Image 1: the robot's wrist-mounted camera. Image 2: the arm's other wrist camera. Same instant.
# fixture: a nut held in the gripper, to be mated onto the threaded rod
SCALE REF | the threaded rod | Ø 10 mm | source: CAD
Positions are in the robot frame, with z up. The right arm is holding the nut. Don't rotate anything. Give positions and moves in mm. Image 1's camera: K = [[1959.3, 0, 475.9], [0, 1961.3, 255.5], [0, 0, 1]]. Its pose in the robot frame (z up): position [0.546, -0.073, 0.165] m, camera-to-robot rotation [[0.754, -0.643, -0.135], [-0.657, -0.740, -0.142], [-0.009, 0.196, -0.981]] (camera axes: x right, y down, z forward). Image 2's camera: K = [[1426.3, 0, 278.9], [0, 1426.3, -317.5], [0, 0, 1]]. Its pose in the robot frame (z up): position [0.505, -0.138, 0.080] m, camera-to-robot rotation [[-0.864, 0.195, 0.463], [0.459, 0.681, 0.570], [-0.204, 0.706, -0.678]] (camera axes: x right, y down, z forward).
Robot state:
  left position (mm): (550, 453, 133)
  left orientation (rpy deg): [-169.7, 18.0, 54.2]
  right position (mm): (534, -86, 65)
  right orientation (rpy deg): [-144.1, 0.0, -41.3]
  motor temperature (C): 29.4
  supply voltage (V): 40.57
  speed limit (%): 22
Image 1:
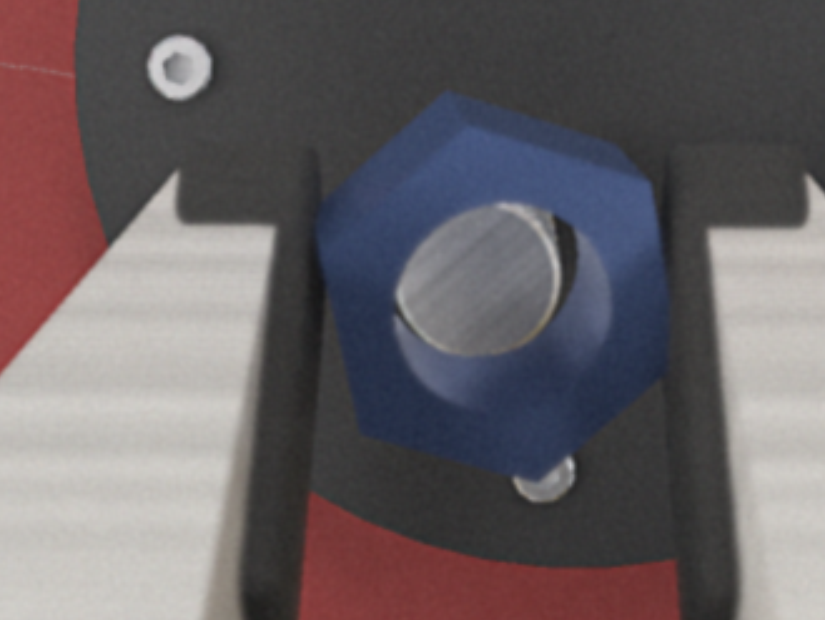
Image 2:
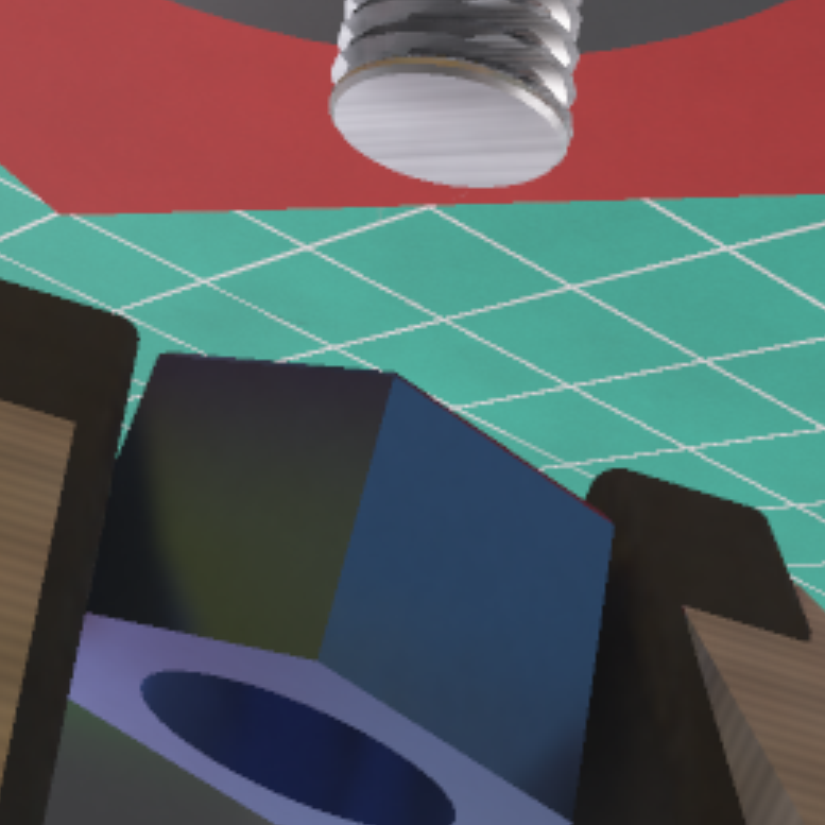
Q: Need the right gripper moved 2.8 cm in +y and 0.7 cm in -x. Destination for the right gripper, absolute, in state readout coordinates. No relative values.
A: (527, -58, 65)
